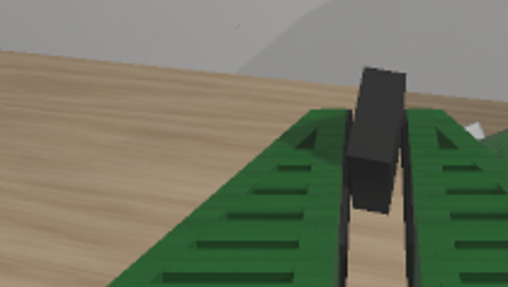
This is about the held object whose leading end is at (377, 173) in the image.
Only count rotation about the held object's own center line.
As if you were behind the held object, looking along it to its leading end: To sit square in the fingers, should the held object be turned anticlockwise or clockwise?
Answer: Anticlockwise
